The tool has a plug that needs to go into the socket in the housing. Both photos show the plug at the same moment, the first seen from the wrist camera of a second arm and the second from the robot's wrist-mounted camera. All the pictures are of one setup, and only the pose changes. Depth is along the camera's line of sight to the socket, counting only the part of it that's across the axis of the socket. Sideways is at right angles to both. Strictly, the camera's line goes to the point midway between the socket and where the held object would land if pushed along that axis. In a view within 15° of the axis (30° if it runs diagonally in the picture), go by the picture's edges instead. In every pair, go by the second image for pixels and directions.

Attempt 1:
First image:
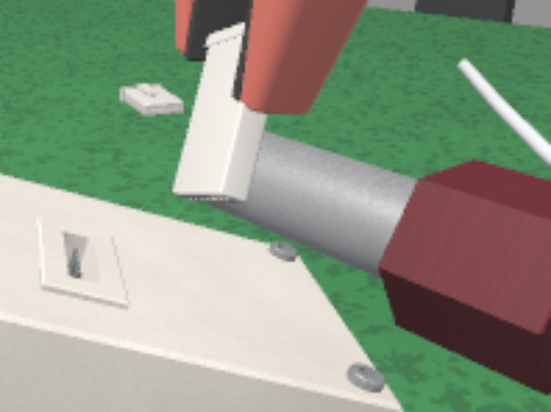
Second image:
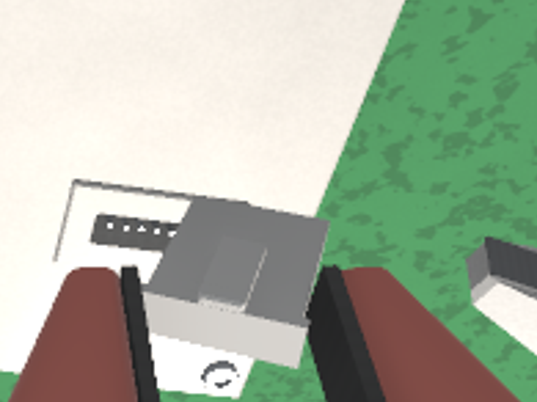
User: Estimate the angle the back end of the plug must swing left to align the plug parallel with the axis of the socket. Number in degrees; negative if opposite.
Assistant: -20

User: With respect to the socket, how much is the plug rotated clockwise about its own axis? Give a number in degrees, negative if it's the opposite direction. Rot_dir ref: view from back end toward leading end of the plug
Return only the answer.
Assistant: -8

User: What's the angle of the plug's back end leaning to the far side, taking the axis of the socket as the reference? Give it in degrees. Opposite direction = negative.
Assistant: -14

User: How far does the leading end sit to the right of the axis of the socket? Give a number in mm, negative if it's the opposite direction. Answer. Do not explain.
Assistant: 15

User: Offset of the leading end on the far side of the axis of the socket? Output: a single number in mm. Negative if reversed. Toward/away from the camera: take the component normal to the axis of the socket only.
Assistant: -9

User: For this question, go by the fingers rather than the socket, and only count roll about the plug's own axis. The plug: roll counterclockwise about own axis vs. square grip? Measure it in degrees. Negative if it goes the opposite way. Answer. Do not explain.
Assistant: -1
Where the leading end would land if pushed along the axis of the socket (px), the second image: (229, 156)
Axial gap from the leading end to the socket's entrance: 19 mm

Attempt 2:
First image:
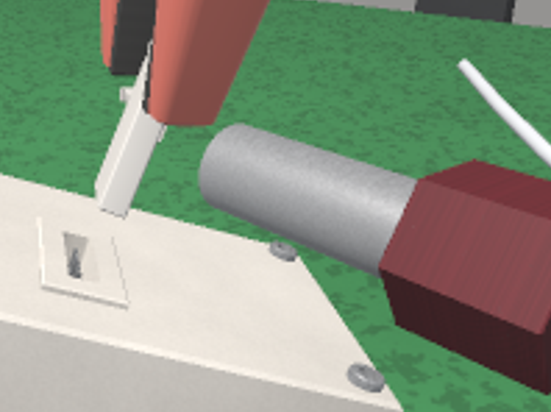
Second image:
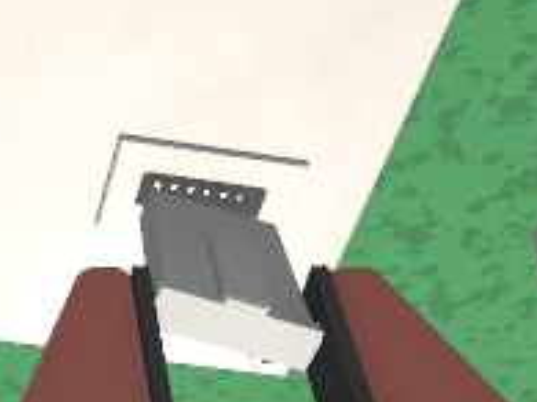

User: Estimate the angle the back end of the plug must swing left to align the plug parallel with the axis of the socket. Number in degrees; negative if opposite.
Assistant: -2

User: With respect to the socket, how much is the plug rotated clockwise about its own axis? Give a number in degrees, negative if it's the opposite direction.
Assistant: 6

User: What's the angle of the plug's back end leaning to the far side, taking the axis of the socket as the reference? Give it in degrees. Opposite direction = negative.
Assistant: -8

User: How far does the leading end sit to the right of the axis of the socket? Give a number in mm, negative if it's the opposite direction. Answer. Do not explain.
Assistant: 0

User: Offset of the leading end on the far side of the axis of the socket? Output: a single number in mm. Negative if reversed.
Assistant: -3

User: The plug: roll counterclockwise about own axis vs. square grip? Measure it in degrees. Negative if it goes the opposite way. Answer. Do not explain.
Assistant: -15
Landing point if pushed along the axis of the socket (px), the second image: (193, 183)
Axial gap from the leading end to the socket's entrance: 11 mm

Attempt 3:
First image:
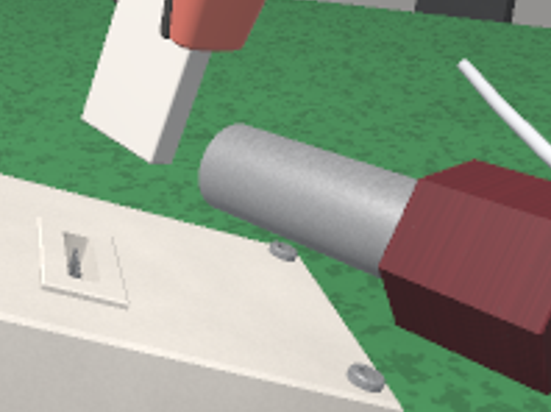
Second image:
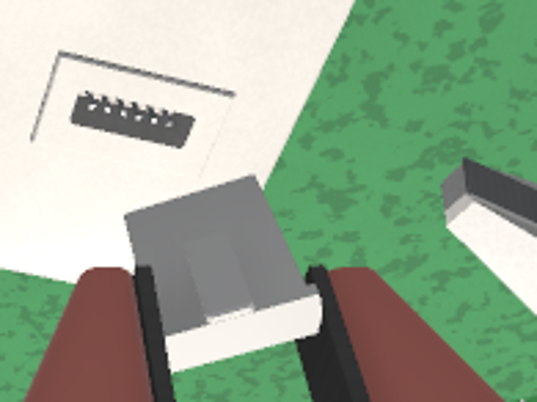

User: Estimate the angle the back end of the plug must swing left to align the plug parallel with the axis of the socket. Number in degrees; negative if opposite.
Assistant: 0

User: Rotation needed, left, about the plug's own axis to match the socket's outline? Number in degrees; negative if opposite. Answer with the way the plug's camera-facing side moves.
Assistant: -34

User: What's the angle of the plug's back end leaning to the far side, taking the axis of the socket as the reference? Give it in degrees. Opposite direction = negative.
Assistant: 0

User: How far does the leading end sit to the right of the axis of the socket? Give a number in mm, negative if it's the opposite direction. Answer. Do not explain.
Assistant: 4

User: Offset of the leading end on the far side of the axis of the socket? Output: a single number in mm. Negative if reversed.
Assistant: 3

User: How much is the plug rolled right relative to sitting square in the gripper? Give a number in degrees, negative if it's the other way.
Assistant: -20
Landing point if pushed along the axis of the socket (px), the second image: (164, 128)
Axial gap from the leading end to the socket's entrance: 24 mm

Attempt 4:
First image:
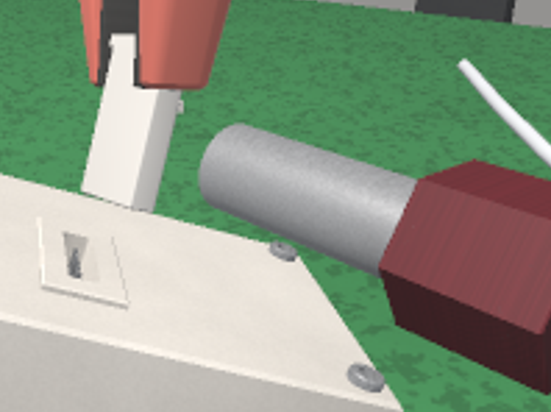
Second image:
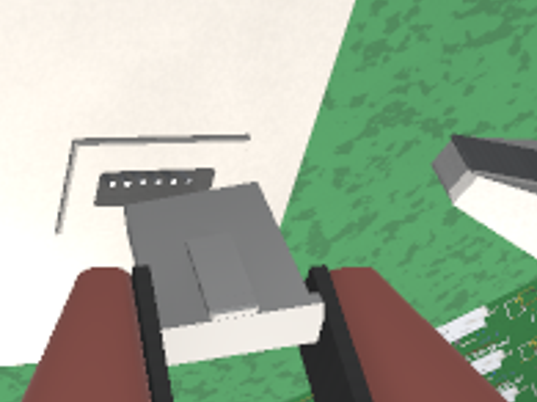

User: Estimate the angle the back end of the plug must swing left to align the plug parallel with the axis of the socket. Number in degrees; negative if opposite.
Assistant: -12

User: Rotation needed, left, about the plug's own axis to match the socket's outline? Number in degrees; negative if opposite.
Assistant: -19

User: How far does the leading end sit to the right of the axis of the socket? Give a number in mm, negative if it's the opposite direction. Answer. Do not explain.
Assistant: 2

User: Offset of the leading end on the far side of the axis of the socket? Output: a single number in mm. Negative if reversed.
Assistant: -2

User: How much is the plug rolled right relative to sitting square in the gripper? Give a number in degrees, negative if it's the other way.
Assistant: -12
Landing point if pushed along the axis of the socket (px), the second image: (156, 169)
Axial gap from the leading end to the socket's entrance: 11 mm

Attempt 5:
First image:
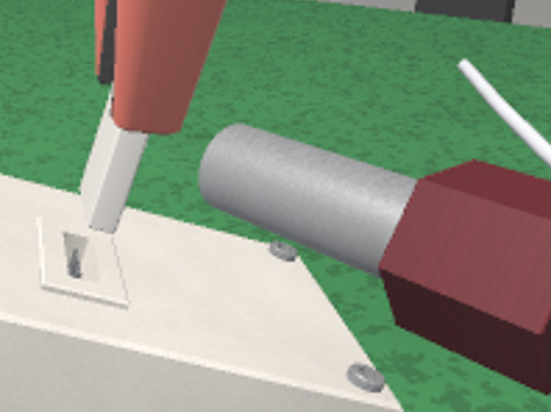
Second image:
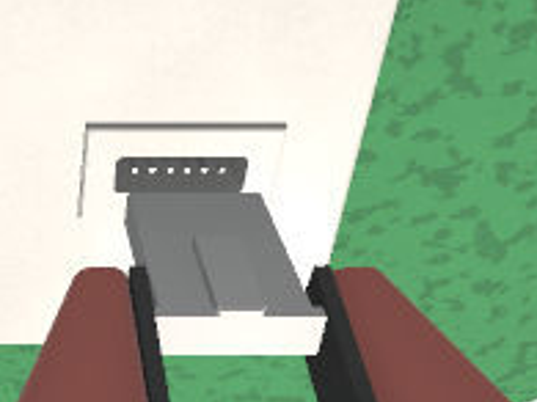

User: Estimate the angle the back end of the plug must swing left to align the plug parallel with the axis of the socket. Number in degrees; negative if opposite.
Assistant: 0

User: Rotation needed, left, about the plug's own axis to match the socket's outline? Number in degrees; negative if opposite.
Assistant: 0

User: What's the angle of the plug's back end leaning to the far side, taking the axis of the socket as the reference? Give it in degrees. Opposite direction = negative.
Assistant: 0

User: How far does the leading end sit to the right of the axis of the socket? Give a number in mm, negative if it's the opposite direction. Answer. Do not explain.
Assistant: 0

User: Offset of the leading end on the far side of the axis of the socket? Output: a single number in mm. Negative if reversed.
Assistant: 0

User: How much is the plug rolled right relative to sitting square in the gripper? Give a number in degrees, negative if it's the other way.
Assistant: 0
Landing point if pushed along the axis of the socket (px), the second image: (180, 175)
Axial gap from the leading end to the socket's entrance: 9 mm

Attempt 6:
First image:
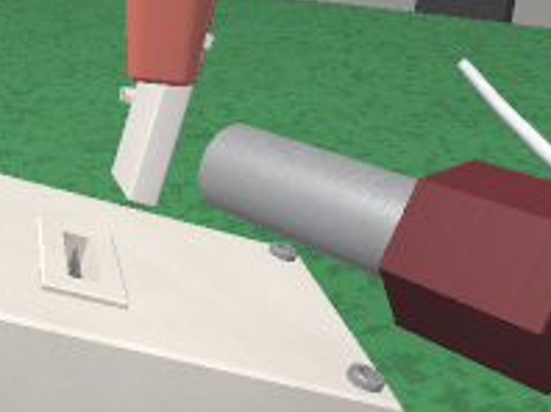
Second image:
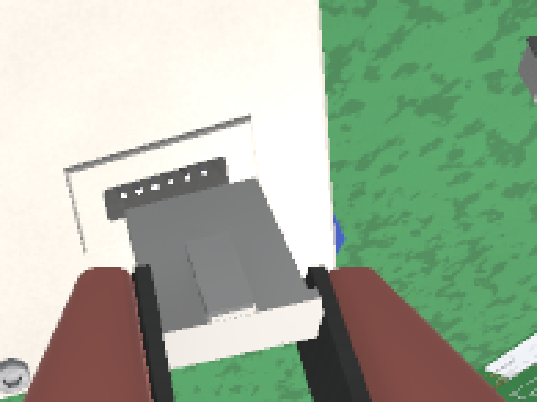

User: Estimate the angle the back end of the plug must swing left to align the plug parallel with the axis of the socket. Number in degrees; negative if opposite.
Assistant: -6

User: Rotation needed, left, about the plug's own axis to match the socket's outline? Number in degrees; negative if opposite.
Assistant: -1

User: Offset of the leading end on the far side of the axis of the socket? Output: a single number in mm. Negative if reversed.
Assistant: -4

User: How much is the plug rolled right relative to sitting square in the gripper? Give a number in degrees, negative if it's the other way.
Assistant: -17
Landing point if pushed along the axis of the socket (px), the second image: (164, 160)
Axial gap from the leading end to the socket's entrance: 14 mm
